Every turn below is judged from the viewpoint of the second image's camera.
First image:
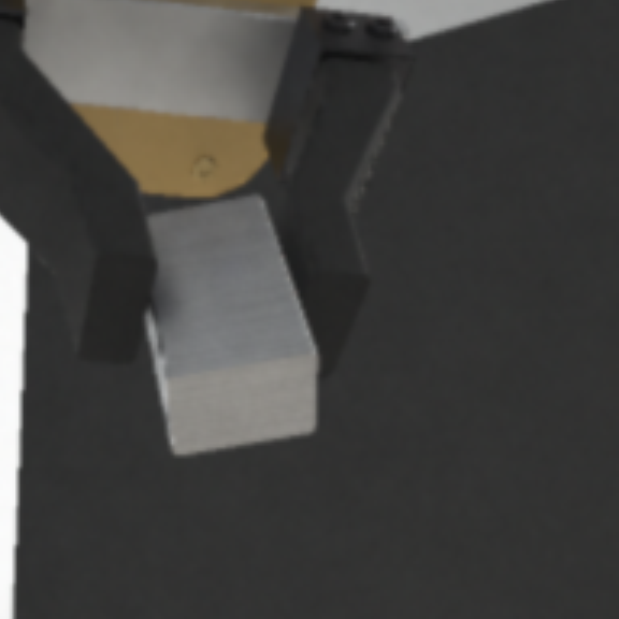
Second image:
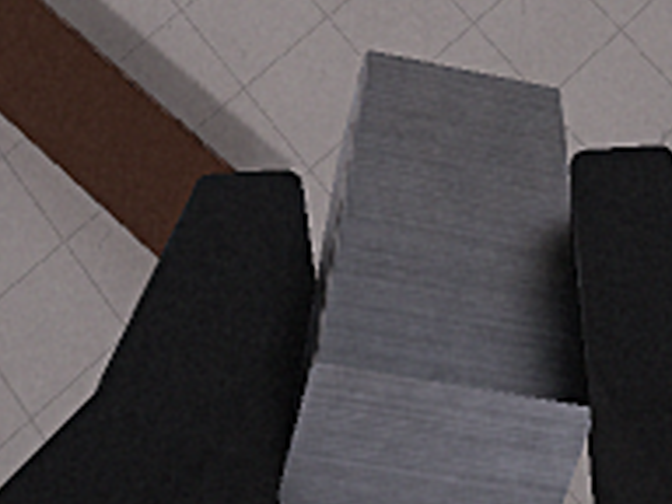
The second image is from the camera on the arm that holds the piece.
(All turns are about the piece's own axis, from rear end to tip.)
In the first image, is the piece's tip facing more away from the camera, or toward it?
toward
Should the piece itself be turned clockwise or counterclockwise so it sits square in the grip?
counterclockwise
